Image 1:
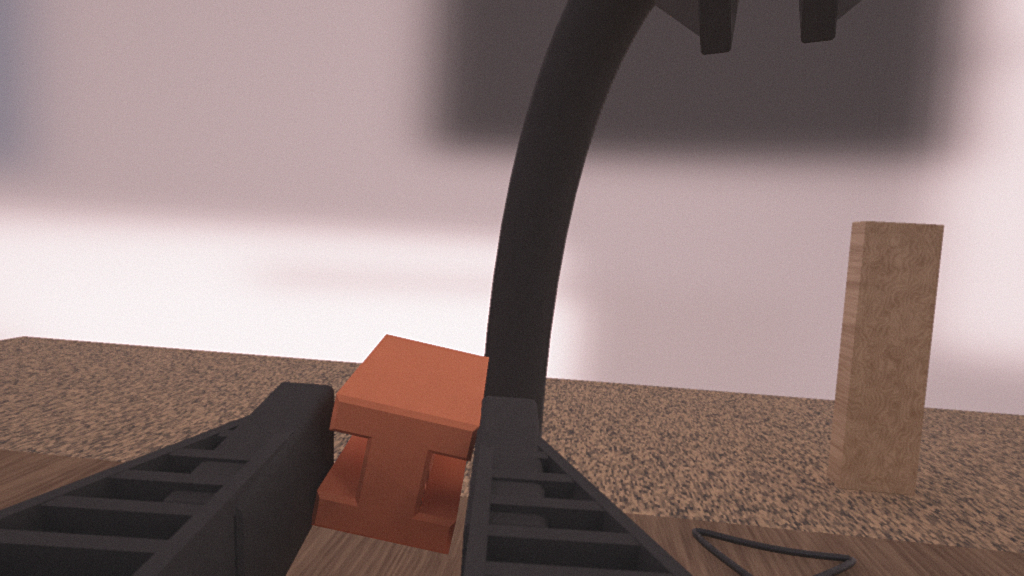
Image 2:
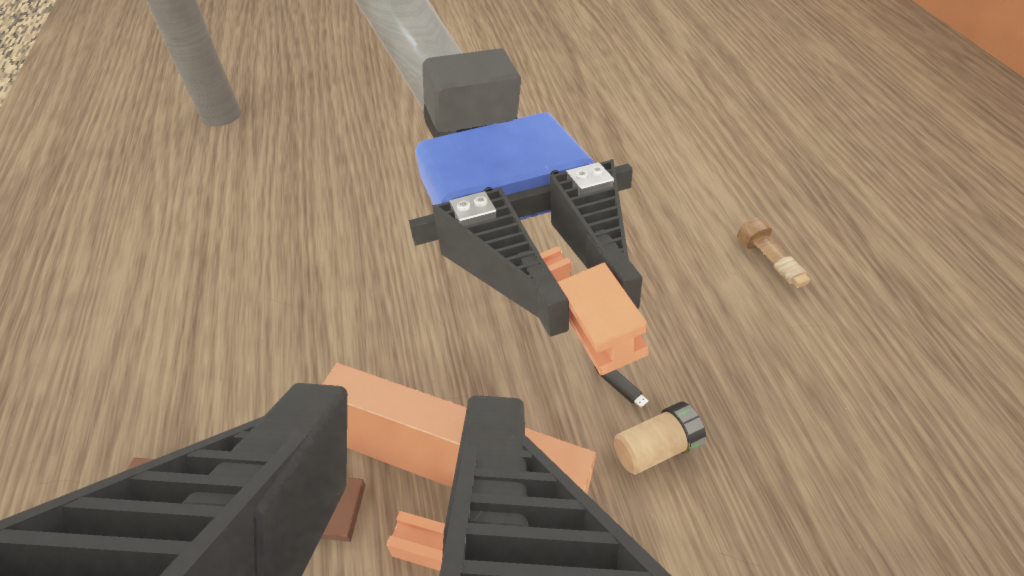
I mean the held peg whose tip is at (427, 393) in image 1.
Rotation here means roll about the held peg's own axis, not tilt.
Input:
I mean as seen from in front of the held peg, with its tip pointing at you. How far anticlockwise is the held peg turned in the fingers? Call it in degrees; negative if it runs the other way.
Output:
9.3
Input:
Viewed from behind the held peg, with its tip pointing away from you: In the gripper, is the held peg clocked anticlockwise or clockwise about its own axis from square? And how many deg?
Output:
9.3 degrees clockwise
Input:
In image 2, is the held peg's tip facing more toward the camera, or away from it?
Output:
Toward
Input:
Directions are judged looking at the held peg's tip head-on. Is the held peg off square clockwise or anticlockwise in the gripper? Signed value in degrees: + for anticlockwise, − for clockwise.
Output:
9.3
